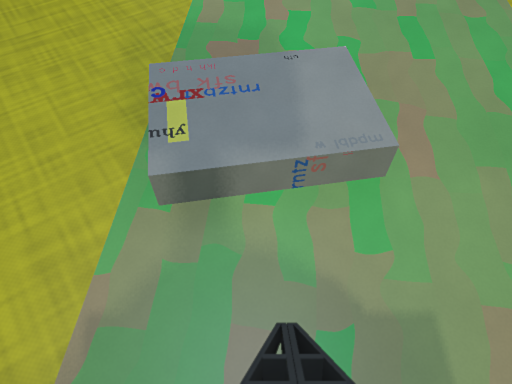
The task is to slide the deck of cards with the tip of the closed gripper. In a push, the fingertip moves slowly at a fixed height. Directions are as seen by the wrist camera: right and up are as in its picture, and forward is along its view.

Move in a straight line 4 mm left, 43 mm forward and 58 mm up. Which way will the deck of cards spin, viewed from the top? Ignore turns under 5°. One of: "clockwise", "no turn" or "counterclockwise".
no turn
